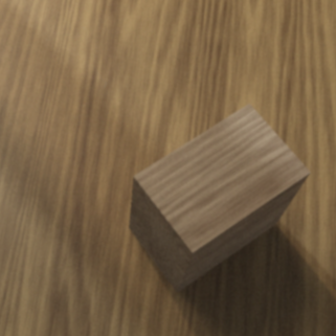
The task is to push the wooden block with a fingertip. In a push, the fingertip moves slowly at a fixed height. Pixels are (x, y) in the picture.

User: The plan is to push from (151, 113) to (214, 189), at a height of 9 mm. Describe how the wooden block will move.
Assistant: It slides, and turns clockwise by about 20° (seen from above).

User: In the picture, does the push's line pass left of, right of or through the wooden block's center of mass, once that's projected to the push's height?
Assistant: Right of it

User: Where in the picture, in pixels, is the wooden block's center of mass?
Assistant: (211, 202)

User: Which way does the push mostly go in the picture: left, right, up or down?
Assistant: down
